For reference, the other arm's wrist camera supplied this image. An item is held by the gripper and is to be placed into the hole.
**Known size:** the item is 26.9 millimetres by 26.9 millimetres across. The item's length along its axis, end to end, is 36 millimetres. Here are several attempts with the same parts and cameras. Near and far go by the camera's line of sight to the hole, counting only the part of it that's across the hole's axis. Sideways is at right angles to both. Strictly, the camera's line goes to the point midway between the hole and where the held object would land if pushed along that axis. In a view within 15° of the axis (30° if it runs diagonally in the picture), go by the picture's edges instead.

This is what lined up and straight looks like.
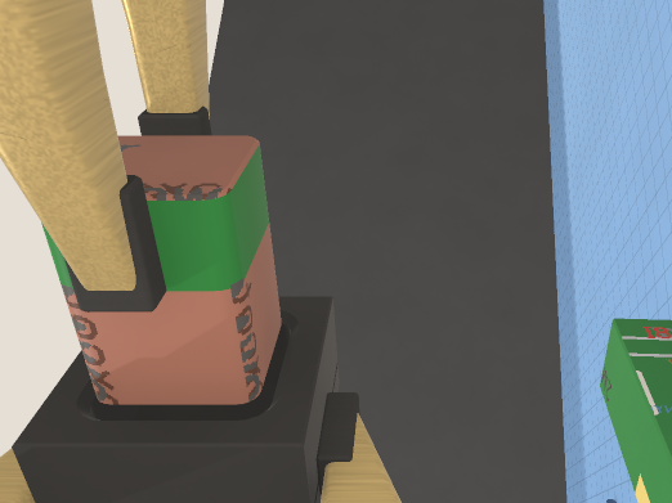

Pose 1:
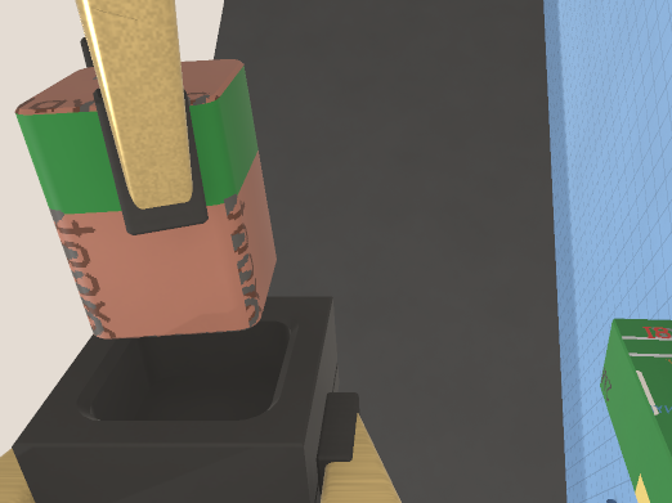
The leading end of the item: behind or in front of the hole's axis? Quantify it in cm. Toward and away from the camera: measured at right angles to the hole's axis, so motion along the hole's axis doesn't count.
Behind, 0.4 cm

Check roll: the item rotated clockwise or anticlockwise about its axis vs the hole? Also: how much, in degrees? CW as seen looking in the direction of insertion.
Anticlockwise, 3°

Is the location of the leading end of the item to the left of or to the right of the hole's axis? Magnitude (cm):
Right, 0.1 cm

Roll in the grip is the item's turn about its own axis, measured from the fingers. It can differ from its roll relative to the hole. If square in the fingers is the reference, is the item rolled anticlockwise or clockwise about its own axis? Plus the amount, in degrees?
Clockwise, 22°
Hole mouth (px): (196, 358)
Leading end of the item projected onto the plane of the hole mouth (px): (203, 345)

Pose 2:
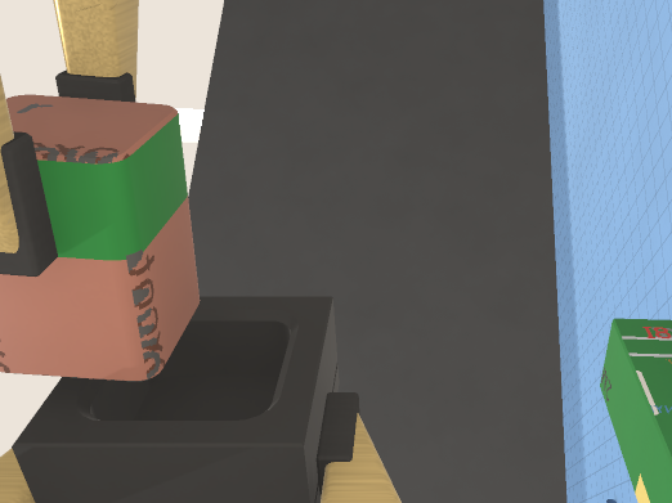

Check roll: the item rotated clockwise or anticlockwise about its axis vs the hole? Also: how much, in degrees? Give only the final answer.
Clockwise, 1°

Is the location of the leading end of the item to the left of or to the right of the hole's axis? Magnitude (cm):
Left, 1.4 cm

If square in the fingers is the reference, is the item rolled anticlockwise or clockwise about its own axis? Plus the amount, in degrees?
0°
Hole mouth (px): (196, 358)
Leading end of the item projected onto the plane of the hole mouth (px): (112, 361)

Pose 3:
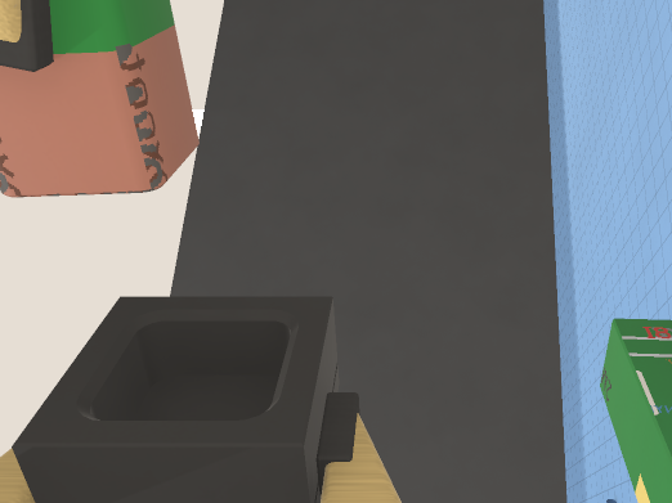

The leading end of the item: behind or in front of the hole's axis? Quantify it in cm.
Behind, 2.2 cm

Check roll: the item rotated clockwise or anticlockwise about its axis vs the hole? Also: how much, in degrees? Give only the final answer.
0°

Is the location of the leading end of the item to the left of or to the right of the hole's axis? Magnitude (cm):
Left, 0.7 cm
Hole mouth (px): (196, 358)
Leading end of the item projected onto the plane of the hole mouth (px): (143, 306)

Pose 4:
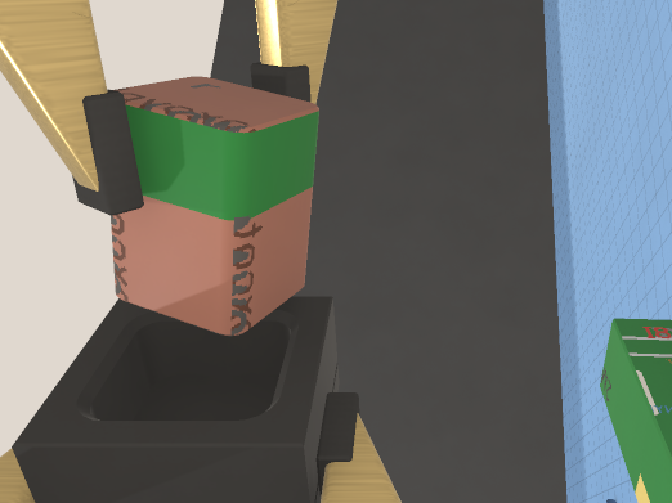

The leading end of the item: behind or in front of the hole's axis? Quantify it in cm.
Behind, 1.4 cm

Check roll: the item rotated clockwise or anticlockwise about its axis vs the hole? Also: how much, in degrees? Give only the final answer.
Clockwise, 21°

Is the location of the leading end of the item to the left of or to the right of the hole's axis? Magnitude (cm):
Right, 0.5 cm

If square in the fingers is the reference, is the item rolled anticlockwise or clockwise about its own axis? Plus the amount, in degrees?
Anticlockwise, 19°
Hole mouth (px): (196, 358)
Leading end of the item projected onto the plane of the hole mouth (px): (219, 314)

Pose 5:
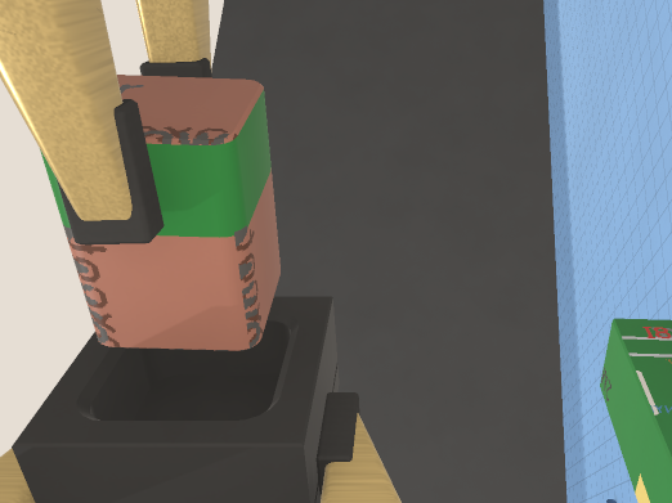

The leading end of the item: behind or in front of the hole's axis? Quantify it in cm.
Behind, 0.5 cm

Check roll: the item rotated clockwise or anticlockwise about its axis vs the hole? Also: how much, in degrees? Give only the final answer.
0°

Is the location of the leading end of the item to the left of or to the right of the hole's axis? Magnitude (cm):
Right, 0.2 cm

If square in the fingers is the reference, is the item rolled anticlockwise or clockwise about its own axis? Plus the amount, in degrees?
0°
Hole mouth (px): (196, 358)
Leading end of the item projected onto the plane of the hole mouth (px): (204, 340)

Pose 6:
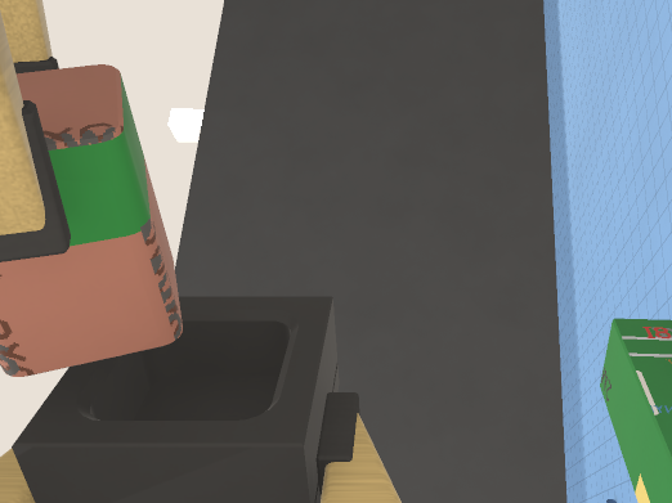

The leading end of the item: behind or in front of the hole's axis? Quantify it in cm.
Behind, 0.7 cm

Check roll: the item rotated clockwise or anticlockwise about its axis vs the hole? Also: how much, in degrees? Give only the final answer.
Anticlockwise, 19°

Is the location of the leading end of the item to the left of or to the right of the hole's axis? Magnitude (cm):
Left, 1.4 cm

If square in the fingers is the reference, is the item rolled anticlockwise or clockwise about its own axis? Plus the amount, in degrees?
Clockwise, 2°
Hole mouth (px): (196, 358)
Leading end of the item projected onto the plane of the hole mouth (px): (111, 358)

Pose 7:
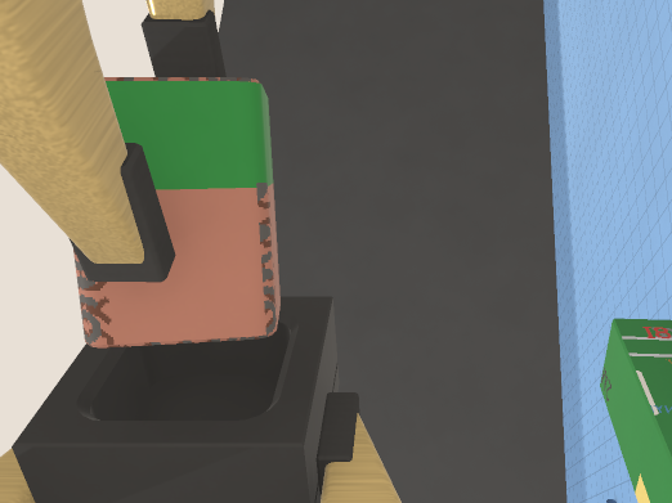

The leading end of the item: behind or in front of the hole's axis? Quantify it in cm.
In front, 0.7 cm

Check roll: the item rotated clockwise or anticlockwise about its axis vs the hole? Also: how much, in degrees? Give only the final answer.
Anticlockwise, 9°

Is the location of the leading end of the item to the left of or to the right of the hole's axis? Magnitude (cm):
Right, 0.1 cm

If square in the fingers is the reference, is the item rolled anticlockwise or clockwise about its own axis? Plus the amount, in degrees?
Anticlockwise, 10°
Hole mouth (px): (196, 358)
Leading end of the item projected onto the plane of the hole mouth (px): (205, 380)
